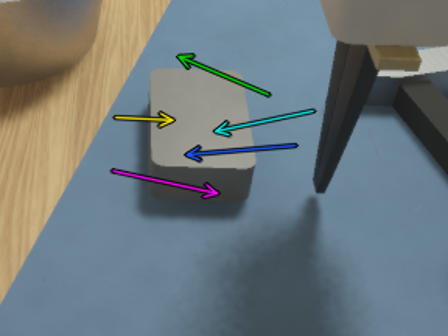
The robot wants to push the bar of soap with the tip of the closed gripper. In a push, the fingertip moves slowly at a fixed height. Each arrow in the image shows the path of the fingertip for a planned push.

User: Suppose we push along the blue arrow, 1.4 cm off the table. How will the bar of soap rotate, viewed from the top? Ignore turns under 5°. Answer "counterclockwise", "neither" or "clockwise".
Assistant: clockwise
